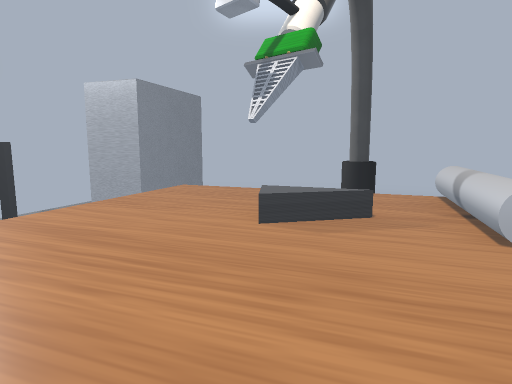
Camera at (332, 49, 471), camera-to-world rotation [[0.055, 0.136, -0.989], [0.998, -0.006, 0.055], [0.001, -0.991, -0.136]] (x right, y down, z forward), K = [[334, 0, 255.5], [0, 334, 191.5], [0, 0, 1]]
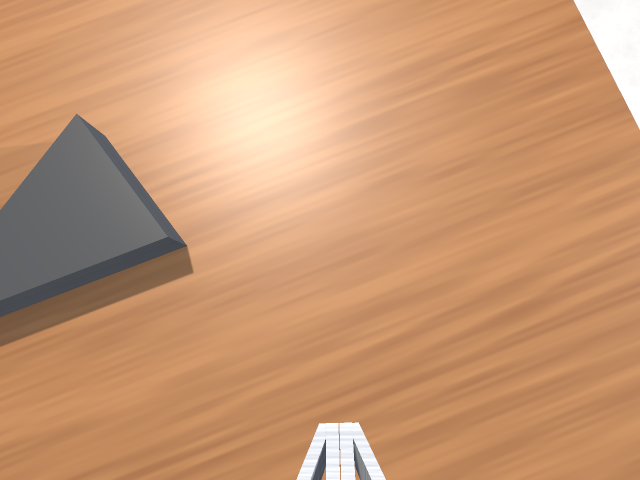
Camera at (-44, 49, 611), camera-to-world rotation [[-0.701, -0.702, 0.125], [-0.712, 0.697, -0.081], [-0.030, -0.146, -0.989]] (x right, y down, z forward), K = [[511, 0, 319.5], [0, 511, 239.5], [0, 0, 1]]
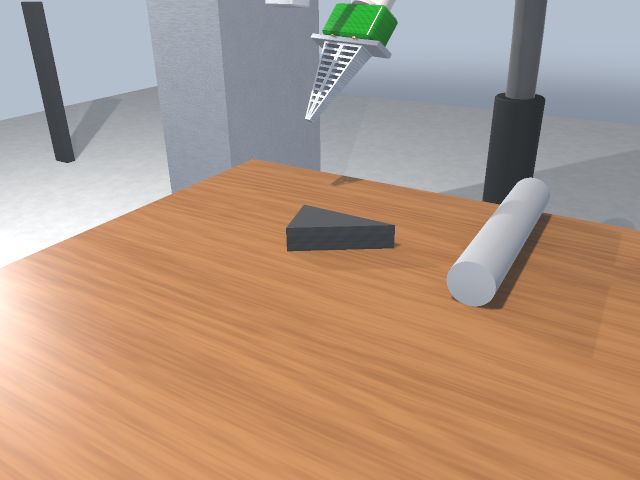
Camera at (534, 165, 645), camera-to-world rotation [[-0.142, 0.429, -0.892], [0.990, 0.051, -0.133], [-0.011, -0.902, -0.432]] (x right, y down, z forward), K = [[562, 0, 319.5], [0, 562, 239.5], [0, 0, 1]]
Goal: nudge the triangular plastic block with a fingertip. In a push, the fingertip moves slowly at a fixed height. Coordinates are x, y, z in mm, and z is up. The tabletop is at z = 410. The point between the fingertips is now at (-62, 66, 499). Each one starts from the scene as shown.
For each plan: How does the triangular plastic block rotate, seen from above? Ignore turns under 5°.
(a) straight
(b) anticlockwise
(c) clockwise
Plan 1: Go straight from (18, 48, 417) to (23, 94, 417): c
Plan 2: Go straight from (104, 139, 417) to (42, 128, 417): b
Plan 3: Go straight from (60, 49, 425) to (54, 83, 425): a
